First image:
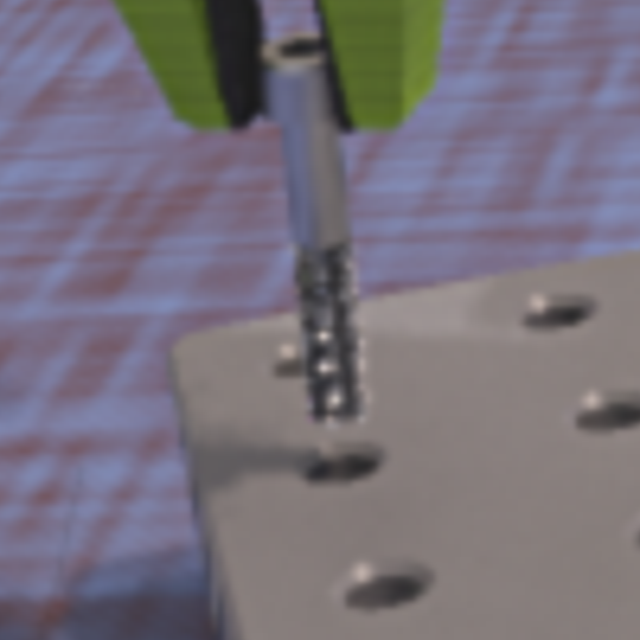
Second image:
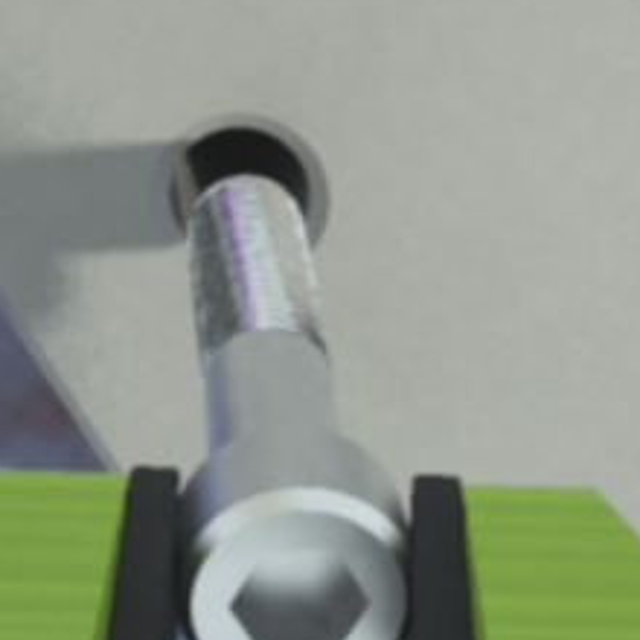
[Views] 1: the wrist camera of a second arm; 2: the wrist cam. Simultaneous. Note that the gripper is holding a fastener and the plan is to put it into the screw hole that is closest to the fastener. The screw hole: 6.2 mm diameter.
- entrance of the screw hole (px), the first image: [340, 462]
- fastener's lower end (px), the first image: [338, 412]
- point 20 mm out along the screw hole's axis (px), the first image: [304, 237]
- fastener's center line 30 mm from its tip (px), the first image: [306, 72]
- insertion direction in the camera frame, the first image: [0.12, 0.89, 0.44]
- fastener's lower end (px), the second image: [245, 229]
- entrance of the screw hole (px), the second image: [239, 201]
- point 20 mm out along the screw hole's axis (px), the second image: [221, 374]
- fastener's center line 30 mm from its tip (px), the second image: [294, 573]
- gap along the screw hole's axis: 4.4 mm
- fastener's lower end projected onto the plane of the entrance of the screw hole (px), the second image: [248, 195]
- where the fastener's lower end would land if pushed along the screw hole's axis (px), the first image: [345, 461]
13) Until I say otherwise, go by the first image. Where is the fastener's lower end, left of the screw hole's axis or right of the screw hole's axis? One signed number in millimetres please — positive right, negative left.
0.5
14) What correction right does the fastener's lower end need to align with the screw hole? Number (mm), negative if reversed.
-0.5
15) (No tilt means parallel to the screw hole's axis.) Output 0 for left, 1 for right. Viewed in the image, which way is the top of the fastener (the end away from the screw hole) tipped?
1
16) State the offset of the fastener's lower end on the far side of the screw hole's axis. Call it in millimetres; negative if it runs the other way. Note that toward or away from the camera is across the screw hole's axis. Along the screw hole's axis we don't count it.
0.0
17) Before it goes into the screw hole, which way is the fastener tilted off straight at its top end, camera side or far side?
Camera side
